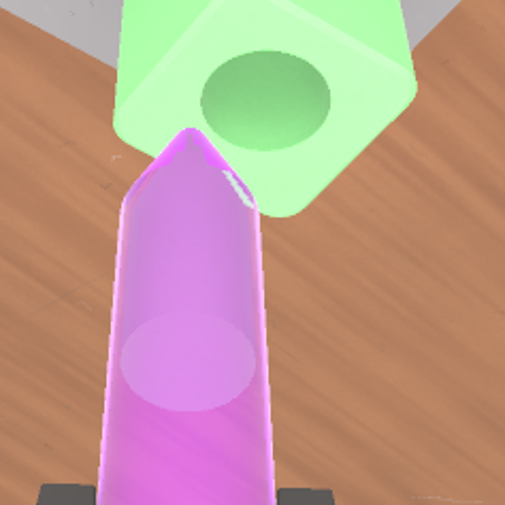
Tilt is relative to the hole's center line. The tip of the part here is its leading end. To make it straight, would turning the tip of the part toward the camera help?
Yes
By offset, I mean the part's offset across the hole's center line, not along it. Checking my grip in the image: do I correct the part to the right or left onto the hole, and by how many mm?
Right, 10 mm
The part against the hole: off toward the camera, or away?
toward the camera
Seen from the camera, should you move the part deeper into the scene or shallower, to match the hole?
Deeper
